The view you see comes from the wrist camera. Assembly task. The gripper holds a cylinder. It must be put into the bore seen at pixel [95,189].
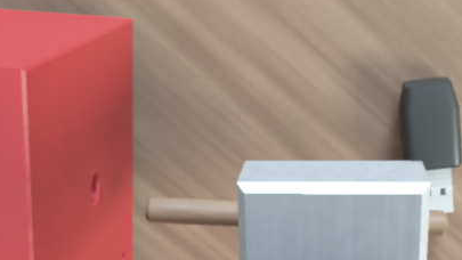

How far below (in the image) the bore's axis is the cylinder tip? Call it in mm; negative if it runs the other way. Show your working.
Tip at [146, 209], bore at [95, 189]
Gap along the axis ≈ 8.7 mm
Pushed straight in, it lands at [106, 206]
Its miss has a component of 16.3 px down in the image
Scale that way ≈ 4.73 px/mm
Offset = 16.3 / 4.73 = 3.4 mm
So: 3.4

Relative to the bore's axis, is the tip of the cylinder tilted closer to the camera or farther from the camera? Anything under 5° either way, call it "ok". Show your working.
If it were straight, the cylinder would be seen about 80° from end-on
It's seen about 82° from end-on
Its back end leans 82 - 80 = 2° farther from the camera, so its tip points closer to the camera
So: ok

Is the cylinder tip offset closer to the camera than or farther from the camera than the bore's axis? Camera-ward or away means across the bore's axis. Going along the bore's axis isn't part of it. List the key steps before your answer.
Tip at [146, 209], bore at [95, 189]
Gap along the axis ≈ 8.7 mm
Pushed straight in, it lands at [106, 206]
Its miss has a component of 12.6 px farther from the camera
Scale that way ≈ 1.13 px/mm
Offset = 12.6 / 1.13 = 11.2 mm
So: Farther

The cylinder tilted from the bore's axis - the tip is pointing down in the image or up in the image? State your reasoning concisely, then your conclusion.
Tip at [146, 209]
50 mm back along its center line: [375, 220]
If it were straight, that would be at [375, 226]
The difference has a component of 6.4 px up in the image
At about 4.58 px/mm, that's 6.4 / 4.58 = 1.4 mm
Its back end leans asin(1.4 / 50) = 2° that way, so its tip points down in the image
So: Down

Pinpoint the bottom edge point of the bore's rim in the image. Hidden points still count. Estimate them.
[94, 204]

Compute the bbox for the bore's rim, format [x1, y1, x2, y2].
[91, 175, 99, 204]

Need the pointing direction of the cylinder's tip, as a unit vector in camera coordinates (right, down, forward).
[-1.00, -0.05, -0.03]
